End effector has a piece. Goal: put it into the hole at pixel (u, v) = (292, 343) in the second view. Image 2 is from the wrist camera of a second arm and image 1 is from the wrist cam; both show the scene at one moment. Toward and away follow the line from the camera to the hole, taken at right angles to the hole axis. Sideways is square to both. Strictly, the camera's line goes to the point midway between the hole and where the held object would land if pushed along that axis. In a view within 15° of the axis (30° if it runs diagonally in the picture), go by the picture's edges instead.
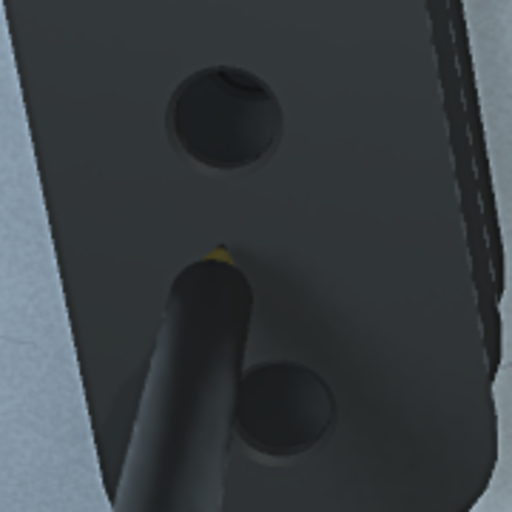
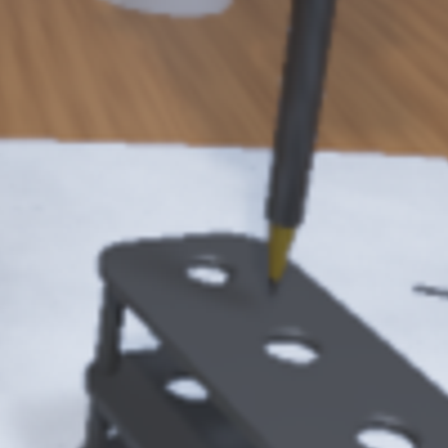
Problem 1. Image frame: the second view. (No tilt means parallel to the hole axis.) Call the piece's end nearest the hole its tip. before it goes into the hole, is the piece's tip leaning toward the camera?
no
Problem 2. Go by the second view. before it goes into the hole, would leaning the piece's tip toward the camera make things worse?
no
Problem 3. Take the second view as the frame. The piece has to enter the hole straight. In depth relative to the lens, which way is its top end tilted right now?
Toward the lens
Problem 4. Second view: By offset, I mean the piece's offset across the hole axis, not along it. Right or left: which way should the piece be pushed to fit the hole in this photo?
It should be pushed to the right.
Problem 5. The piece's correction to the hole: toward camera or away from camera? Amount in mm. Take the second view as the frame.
Toward camera, 9.5 mm.
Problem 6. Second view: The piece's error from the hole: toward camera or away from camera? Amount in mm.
Away from camera, 9.5 mm.
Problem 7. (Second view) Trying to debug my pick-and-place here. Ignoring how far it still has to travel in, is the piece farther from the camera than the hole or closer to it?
Farther
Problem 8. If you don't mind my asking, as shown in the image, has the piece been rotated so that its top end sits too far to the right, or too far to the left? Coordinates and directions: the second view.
Its top end sits 1.5° too far to the left.
